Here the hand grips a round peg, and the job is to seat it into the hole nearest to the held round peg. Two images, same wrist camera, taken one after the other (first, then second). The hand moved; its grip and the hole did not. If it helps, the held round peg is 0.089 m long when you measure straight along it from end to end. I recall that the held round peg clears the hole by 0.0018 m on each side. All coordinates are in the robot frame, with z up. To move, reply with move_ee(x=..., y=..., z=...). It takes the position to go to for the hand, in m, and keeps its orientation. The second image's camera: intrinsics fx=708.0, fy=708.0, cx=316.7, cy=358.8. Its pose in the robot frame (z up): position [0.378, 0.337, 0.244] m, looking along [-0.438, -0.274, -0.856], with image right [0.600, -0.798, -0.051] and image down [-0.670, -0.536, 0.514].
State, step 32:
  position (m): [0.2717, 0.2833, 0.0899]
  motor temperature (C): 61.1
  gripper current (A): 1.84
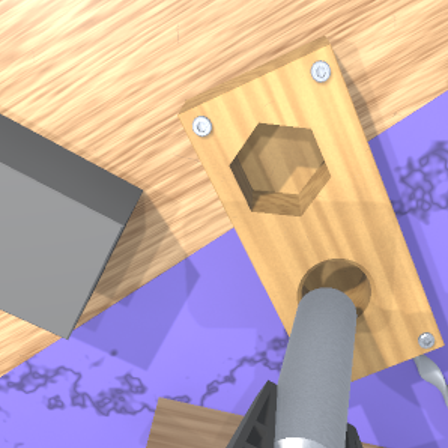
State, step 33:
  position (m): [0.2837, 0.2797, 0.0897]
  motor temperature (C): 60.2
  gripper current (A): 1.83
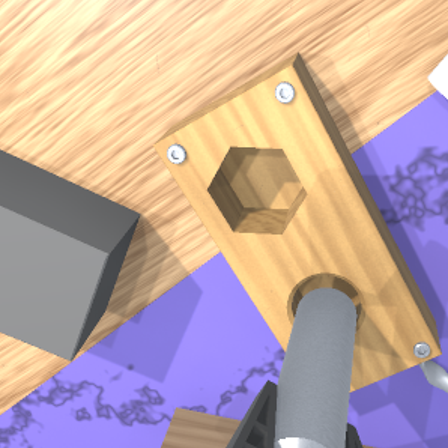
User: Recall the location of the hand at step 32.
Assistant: [0.2717, 0.2833, 0.0899]
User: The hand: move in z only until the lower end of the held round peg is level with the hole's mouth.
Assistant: move_ee(x=0.2837, y=0.2797, z=0.0875)
